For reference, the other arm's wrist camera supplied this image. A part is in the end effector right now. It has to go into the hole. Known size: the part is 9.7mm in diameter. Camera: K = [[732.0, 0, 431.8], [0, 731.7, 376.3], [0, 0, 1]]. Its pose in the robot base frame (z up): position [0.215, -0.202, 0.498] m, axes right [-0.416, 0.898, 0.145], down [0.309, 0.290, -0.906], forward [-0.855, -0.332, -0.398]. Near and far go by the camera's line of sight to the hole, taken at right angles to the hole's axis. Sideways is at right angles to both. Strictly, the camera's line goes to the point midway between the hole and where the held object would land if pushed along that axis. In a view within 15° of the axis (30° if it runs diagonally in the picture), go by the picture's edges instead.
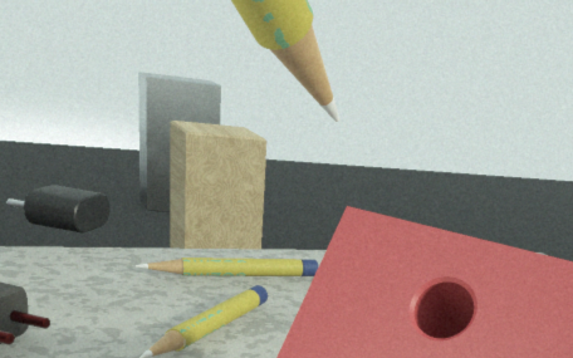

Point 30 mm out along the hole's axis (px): (412, 254)
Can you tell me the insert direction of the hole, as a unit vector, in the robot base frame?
[-0.79, 0.00, -0.62]
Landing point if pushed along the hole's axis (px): (430, 286)
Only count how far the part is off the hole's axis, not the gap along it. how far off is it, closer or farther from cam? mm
farther, 7.5 mm
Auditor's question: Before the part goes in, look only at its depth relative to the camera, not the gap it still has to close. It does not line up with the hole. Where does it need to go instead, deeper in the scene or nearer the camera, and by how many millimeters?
Nearer the camera, 7.5 mm
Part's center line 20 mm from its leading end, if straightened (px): (290, 36)
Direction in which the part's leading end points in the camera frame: [0.23, 0.30, 0.92]
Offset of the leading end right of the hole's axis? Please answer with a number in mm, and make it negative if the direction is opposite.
-0.1
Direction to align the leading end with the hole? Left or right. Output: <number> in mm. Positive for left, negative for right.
-0.1
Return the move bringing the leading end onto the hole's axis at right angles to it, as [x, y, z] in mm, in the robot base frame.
[3.0, 5.7, -3.9]
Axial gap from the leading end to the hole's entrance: 69.4 mm
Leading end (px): (337, 119)
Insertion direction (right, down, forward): [0.24, 0.32, 0.92]
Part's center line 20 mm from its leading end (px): (291, 37)
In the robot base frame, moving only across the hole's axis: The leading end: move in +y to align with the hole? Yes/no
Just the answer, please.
Yes
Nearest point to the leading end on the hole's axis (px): (353, 148)
